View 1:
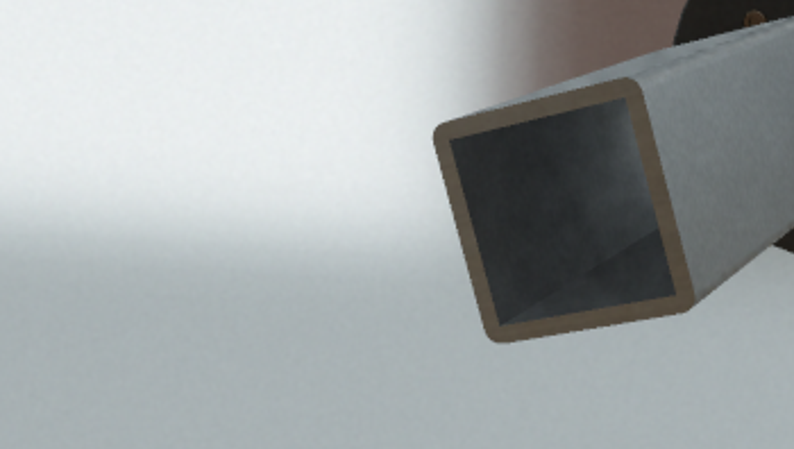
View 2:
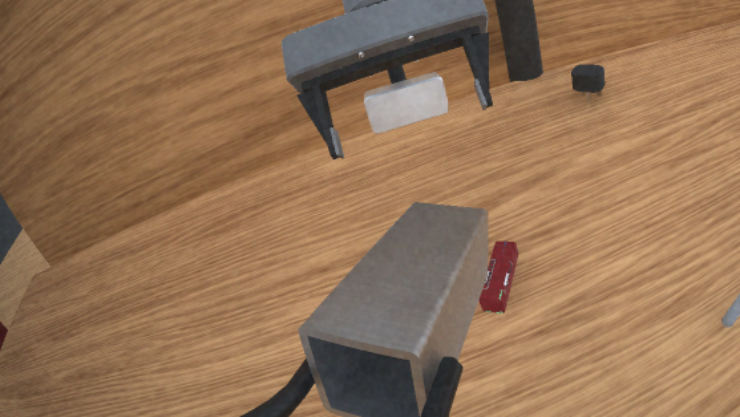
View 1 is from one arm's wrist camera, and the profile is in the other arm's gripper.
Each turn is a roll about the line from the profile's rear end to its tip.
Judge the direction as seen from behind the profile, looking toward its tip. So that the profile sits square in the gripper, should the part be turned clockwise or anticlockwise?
Anticlockwise

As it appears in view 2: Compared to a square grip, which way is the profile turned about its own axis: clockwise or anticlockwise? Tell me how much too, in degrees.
Clockwise, 7°
